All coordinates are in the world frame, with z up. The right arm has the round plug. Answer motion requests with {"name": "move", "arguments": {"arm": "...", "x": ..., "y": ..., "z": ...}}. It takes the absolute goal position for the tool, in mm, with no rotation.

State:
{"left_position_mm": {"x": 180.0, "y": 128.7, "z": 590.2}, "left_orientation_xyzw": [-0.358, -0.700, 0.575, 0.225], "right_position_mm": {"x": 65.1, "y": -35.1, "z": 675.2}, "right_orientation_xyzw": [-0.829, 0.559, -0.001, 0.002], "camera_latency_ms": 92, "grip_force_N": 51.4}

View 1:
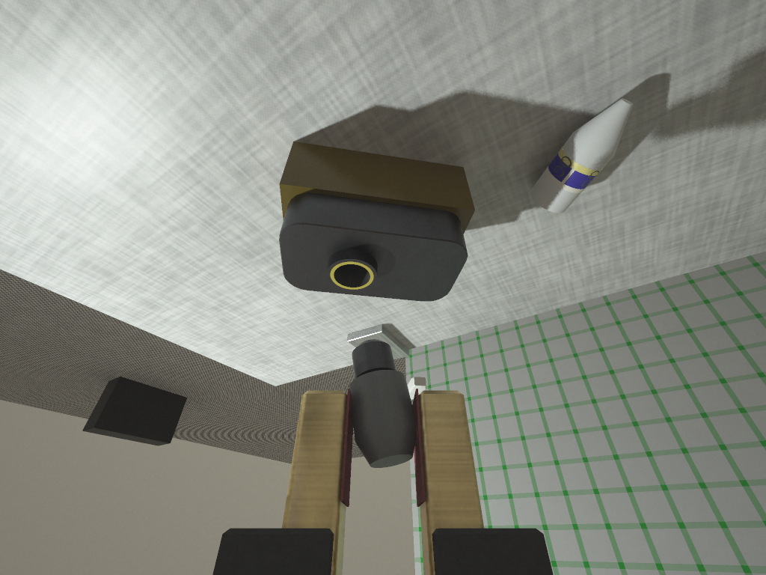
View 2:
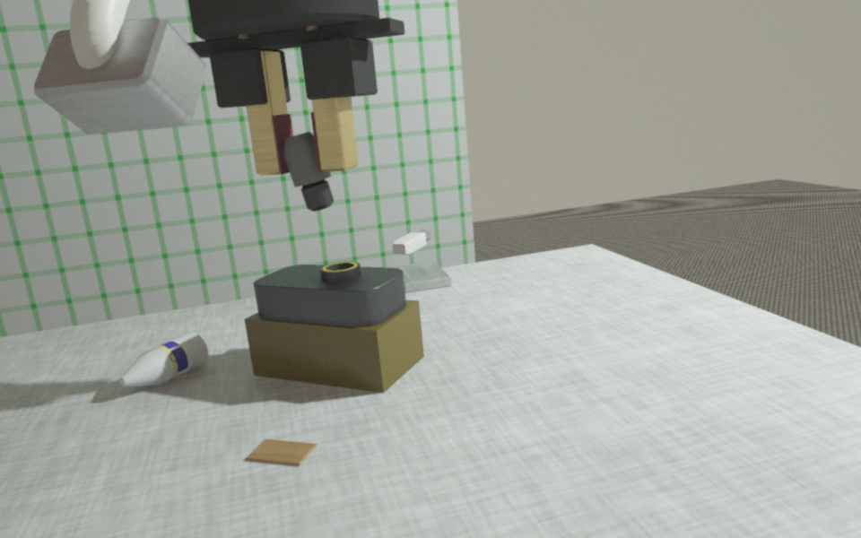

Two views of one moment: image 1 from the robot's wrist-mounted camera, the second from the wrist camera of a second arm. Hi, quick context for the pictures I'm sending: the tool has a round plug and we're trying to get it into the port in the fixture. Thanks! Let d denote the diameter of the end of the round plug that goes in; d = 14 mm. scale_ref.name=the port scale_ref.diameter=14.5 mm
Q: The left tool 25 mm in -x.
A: {"name": "move", "arguments": {"arm": "left", "x": 155.0, "y": 128.7, "z": 590.2}}
